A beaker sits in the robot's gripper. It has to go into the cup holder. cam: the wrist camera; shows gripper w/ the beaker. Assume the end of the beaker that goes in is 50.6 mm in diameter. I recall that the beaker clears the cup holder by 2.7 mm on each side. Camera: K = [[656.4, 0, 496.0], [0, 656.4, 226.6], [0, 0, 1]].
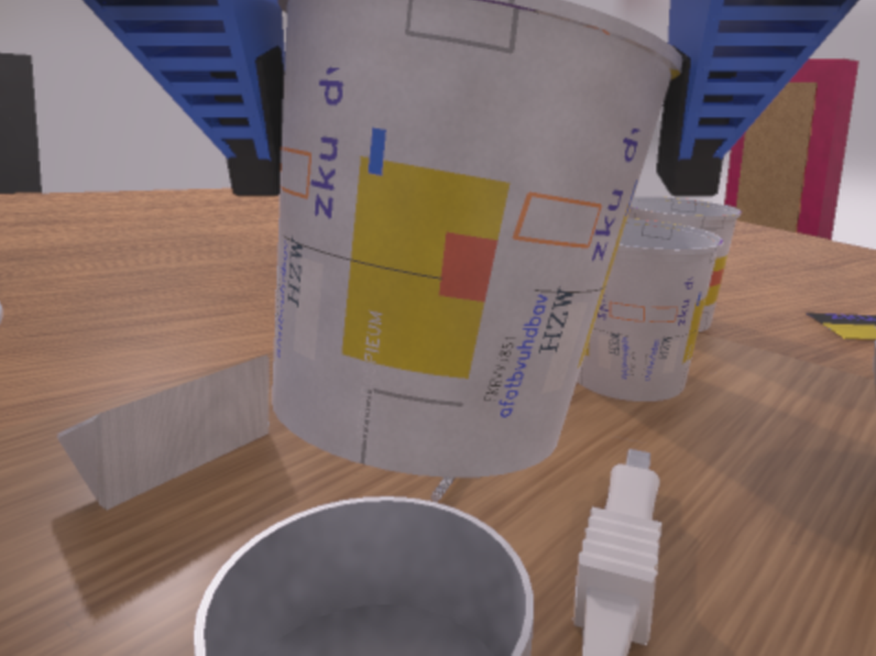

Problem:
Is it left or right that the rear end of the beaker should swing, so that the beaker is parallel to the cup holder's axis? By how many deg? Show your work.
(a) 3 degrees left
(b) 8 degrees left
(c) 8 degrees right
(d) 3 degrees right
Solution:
Lower end at [419, 409]
50 mm back along its center line: [467, 133]
If it were straight, that would be at [428, 128]
The difference has a component of 40.2 px right
At about 5.9 px/mm, that's 40.2 / 5.9 = 6.8 mm
Its rear end leans asin(6.8 / 50) = 8° that way, so its lower end points left
Answer: b
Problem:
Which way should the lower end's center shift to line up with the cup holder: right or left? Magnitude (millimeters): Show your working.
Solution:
Lower end at [419, 409], cup holder at [372, 592]
Gap along the axis ≈ 33.6 mm
Pushed straight in, it lands at [413, 574]
Its miss has a component of 40.8 px right
Scale that way ≈ 5.47 px/mm
Offset = 40.8 / 5.47 = 7.5 mm
Answer: Left, 7.5 mm
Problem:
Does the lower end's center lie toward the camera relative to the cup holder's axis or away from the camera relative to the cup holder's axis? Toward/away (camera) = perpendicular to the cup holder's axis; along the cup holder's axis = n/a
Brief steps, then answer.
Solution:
Lower end at [419, 409], cup holder at [372, 592]
Gap along the axis ≈ 33.6 mm
Pushed straight in, it lands at [413, 574]
Its miss has a component of 16.2 px away from the camera
Scale that way ≈ 3.88 px/mm
Offset = 16.2 / 3.88 = 4.2 mm
Answer: Away
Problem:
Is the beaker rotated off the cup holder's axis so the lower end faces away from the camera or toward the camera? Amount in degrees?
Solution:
Toward, 5 degrees
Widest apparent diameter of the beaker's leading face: 287 px
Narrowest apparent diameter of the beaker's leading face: 107 px
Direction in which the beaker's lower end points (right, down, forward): [-0.18, 0.98, 0.07]
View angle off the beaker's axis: 70 degrees
